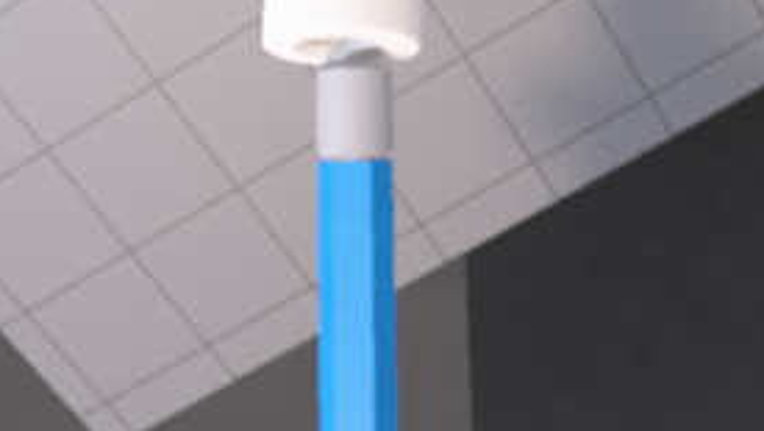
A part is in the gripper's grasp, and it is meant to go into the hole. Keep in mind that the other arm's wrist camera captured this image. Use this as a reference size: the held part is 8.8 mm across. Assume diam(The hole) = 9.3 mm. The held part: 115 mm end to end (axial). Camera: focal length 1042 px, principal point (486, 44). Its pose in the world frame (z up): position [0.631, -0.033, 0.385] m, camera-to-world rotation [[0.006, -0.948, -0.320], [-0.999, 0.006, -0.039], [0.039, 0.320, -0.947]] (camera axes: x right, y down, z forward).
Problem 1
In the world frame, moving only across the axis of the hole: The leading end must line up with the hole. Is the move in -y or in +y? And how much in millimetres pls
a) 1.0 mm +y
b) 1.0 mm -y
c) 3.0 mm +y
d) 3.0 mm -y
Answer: a

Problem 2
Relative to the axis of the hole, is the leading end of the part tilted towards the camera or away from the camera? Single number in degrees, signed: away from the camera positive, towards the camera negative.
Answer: -10.3

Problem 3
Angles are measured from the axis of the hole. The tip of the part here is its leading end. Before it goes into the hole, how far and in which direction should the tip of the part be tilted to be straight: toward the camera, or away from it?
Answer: 10.3° away from the camera

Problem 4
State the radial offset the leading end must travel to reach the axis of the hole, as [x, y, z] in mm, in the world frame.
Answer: [1.6, 1.0, 2.6]

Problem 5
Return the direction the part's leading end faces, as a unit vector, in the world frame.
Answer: [0.92, 0.01, -0.38]

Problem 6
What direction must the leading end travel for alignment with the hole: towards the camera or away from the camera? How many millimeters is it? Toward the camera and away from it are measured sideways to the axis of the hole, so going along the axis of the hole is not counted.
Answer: 2.9 mm towards

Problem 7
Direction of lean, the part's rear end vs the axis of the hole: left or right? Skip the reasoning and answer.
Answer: Right

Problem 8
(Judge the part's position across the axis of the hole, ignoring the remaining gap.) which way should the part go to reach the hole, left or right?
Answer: left

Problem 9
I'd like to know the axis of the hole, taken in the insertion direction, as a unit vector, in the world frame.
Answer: [0.84, 0.00, -0.54]
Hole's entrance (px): (342, 48)
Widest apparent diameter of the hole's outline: 81 px
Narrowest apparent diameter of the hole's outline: 19 px
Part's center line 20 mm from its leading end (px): (356, 233)
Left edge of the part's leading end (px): (324, 61)
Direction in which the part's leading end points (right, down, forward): [-0.02, -1.00, 0.06]
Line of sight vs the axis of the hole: 76.2 degrees

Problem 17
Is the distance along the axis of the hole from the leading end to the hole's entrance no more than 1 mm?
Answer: Yes
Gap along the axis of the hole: 0.8 mm
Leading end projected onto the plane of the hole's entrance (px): (354, 54)
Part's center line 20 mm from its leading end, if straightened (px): (351, 234)
